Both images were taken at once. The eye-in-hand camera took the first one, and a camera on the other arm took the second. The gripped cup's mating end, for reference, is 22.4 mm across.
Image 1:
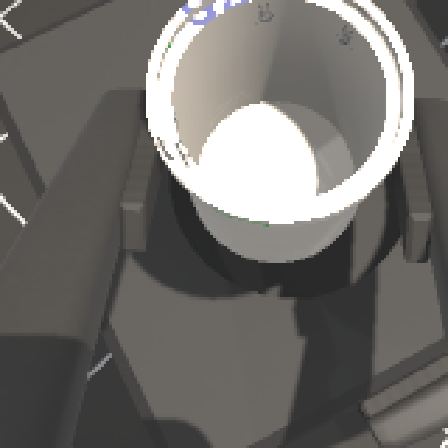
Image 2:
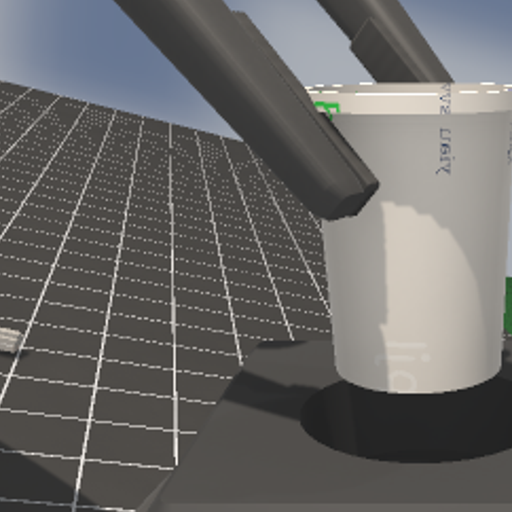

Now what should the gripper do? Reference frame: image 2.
It's lined up and straight, so push it straight in.

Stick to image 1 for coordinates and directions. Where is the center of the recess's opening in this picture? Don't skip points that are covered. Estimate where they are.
(291, 174)

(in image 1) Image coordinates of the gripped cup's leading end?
(275, 177)

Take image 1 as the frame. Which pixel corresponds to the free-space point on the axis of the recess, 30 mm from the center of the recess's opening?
(297, 103)

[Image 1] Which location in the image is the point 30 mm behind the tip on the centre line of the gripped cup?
(279, 104)

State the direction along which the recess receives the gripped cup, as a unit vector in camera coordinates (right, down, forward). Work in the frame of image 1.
[0.01, 0.36, 0.93]

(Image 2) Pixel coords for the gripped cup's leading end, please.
(418, 363)

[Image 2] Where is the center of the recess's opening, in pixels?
(423, 409)

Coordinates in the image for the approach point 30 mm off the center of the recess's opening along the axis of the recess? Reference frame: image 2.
(420, 180)

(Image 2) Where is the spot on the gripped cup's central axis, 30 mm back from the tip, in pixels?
(413, 129)

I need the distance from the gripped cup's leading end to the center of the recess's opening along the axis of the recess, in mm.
6 mm

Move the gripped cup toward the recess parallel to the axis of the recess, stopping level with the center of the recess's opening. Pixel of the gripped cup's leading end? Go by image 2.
(419, 401)

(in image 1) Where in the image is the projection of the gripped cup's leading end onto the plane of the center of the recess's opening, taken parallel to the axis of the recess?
(275, 188)
